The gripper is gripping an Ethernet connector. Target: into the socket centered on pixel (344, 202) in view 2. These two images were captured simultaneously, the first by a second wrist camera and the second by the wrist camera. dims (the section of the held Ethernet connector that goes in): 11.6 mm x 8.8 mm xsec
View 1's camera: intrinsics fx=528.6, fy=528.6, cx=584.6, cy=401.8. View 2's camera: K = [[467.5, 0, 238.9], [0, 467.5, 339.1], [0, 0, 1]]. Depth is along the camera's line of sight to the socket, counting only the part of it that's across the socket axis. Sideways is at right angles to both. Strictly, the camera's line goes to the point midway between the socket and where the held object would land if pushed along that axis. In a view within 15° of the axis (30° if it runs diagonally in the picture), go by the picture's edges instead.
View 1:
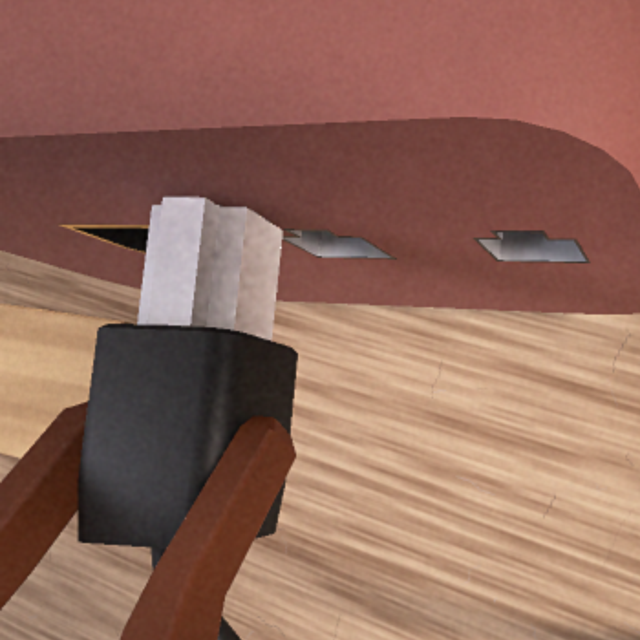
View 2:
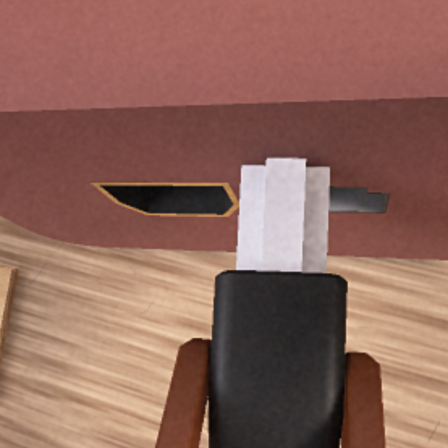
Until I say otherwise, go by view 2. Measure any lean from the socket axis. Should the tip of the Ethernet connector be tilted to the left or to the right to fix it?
The tip should be tilted to the right.
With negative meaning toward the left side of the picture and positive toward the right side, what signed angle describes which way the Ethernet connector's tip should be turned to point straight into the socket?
+2.6°
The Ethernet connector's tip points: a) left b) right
a
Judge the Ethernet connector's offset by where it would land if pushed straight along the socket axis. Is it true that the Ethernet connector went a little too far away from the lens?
No
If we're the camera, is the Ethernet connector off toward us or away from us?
toward us
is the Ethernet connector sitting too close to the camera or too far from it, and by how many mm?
too close to the camera, 10 mm
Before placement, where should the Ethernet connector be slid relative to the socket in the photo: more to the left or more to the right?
It should be slid more to the right.
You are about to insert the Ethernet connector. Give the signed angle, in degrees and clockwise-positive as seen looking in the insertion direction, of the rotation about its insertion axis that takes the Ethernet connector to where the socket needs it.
-9.0°
